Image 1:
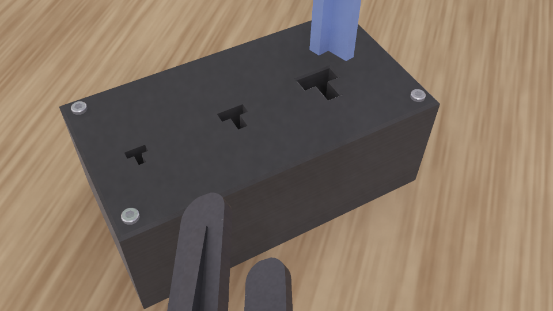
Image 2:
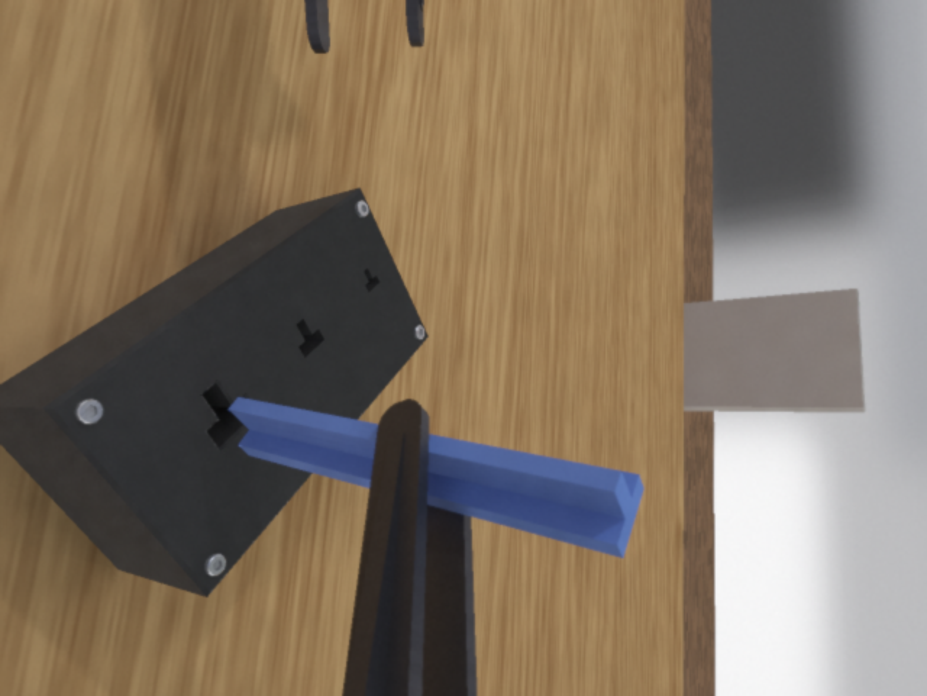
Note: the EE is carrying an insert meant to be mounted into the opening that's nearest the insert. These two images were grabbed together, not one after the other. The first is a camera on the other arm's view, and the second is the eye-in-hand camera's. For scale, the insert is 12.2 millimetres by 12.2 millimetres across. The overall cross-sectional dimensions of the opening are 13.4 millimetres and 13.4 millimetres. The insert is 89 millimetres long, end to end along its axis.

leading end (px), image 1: (335, 51)
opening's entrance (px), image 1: (323, 84)
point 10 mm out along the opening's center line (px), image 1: (325, 62)
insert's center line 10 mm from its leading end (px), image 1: (338, 23)
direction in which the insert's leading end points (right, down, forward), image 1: [-0.02, 0.73, 0.68]
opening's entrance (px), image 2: (225, 409)
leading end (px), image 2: (249, 419)
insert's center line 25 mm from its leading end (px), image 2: (324, 435)
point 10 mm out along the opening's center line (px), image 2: (250, 410)
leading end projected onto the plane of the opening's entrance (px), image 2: (214, 418)
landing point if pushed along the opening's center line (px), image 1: (332, 81)
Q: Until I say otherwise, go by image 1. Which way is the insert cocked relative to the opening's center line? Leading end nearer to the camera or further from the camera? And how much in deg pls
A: 7 degrees nearer
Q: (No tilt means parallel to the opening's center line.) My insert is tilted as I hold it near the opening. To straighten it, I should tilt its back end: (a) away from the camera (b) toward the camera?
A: b
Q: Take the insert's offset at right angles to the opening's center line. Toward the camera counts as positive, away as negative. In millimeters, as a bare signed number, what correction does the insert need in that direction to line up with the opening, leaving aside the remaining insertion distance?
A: 1.9
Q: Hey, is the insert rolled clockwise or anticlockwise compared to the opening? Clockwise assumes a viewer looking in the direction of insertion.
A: anticlockwise
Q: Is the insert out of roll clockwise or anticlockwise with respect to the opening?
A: anticlockwise
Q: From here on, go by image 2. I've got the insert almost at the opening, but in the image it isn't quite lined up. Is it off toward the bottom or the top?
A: bottom
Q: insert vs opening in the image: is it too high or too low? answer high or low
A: low
